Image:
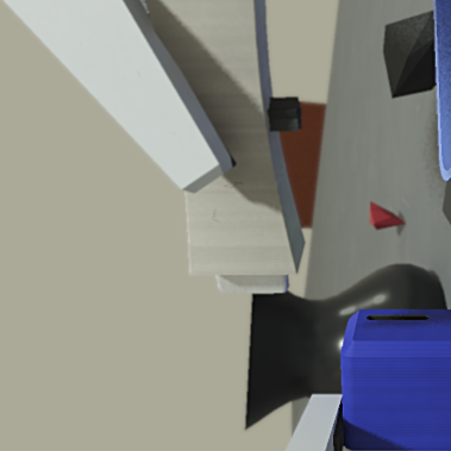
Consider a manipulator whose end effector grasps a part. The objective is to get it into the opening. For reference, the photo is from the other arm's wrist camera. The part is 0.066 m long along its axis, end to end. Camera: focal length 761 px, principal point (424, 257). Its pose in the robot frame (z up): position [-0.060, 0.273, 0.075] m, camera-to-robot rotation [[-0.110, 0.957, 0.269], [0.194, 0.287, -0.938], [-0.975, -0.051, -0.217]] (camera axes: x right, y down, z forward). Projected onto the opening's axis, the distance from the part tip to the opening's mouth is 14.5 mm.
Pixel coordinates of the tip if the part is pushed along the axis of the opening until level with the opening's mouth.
(259, 362)

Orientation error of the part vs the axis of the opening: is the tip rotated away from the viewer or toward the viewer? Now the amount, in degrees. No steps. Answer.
away, 15°

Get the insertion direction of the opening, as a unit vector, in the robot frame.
[0.99, 0.00, -0.11]

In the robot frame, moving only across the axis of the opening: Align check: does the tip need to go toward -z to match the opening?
yes

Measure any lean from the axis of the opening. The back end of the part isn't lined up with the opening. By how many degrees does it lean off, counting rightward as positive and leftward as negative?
-3°

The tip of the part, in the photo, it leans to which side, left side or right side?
right

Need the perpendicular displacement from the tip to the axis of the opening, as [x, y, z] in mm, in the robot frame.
[-3.3, -17.5, -29.0]

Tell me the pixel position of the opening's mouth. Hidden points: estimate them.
(397, 317)

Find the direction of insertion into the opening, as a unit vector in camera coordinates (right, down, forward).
[0.00, 0.96, 0.29]

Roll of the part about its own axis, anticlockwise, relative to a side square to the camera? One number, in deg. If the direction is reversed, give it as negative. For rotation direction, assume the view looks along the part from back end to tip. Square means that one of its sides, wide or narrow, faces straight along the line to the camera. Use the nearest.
-16

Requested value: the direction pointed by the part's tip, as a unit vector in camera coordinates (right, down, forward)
[0.01, 0.84, 0.54]

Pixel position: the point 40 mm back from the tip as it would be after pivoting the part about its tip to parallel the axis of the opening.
(238, 63)

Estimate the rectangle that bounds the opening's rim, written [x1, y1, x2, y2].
[367, 315, 427, 319]

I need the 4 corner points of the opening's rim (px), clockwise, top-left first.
(368, 315), (427, 315), (427, 319), (367, 319)

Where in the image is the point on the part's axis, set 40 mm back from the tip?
(220, 76)

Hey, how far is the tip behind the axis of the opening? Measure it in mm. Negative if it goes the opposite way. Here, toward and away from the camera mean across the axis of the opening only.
-19.4

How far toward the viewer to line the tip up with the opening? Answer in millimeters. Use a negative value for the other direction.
-19.4

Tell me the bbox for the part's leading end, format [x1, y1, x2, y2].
[220, 285, 288, 293]

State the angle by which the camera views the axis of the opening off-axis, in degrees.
68°
